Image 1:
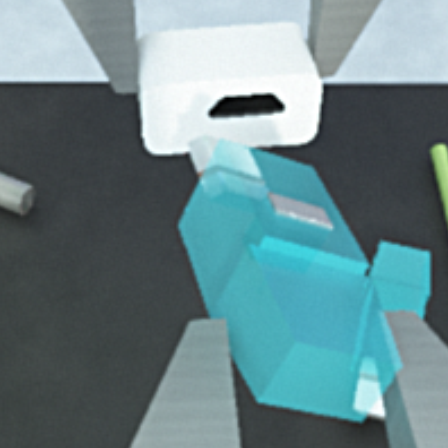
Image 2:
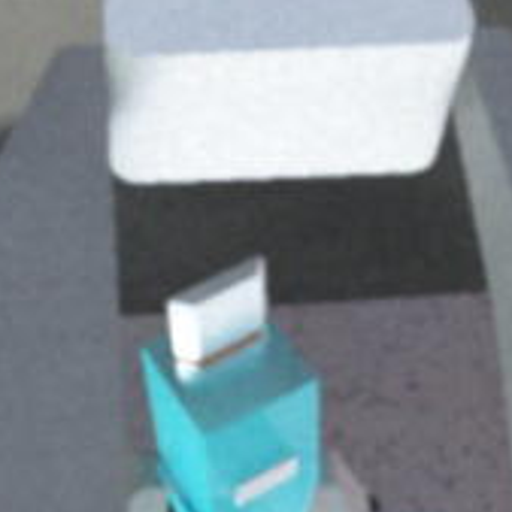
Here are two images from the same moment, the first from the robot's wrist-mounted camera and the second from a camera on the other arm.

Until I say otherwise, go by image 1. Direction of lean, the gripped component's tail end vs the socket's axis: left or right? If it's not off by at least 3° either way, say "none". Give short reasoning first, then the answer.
Tip at (222, 147)
50 mm back along its center line: (289, 293)
If it were straight, that would be at (260, 321)
The difference has a component of 34.8 px right
At about 5.99 px/mm, that's 34.8 / 5.99 = 5.8 mm
Its tail end leans asin(5.8 / 50) = 7° that way, so its tip points left
=> right

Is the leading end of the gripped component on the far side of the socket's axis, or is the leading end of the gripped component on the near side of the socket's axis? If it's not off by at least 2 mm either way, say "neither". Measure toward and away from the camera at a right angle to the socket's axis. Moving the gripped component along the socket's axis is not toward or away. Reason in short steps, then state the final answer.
Image 1: tip at (222, 147), socket at (247, 105)
Image 2: tip at (220, 284), socket at (296, 133)
Let g be the gap along the axis, d the offset away from image 1's camera, and s the offset to the right in image 1
s ≈ -7.3 mm
In image 1 it looks 6.5 mm out along the axis: 0.56 g + 0.83 d + 0.03 s = 6.5
In image 2 it looks 22.9 mm out along the axis: 0.64 g - 0.77 d - 0.02 s = 22.9
Solving: g = 25.0 mm, d = -8.8 mm
=> near side

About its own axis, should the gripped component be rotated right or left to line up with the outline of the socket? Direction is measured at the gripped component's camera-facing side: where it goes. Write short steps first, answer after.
Across its tip, its midline runs from (219, 153) to (225, 140)
Matched to the socket, that would run from (222, 153) to (222, 140)
So it's rolled about 26° right
=> left

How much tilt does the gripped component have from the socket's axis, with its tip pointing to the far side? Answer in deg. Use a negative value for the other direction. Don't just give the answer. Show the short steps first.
If it were straight, the gripped component would be seen about 36° from end-on
It's seen about 31° from end-on
Its tail end leans 36 - 31 = 5° to the near side, so its tip points to the far side
=> 5
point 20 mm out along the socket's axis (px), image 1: (260, 157)
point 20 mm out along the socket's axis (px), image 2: (282, 221)
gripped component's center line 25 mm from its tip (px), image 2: (229, 382)
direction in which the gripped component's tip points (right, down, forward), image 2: [-0.15, -0.71, -0.69]
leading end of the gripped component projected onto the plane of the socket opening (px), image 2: (231, 179)
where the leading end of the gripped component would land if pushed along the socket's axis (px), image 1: (208, 81)
